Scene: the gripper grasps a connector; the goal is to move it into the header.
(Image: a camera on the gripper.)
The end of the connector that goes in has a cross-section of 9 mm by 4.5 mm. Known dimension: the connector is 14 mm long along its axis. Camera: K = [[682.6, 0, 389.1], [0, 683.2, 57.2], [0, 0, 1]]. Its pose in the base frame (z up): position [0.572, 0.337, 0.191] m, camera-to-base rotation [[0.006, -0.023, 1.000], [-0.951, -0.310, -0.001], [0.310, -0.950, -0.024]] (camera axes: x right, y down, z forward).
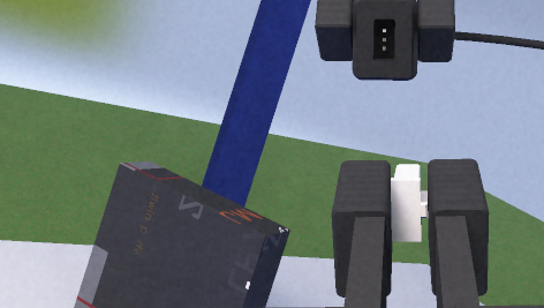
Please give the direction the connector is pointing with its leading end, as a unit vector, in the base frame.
[1.00, -0.03, 0.08]
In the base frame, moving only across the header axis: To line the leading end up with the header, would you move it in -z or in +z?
+z
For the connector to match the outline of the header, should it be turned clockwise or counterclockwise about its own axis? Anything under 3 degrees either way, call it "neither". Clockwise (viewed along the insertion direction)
neither
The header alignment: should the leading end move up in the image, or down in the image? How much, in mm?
Up, 26.6 mm
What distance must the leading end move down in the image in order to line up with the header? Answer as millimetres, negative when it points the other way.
-26.6
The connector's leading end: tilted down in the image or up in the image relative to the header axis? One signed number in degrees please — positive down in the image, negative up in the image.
-1
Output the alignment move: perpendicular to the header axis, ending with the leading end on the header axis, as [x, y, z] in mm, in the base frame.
[-1.4, 13.5, 23.5]
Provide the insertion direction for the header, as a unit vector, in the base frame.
[1.00, 0.00, 0.06]
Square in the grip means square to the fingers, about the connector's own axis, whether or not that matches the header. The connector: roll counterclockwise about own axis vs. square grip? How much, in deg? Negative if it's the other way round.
0
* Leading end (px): (408, 187)
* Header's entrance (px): (384, 40)
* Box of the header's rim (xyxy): [373, 19, 395, 60]
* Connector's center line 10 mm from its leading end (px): (406, 203)
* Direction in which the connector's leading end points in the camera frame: [0.06, -0.09, 0.99]
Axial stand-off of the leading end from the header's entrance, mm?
Unclear when looking along the axis: roughly 21 to 38 mm. A look from the side would help.
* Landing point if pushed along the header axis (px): (408, 156)
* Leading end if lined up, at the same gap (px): (379, 47)
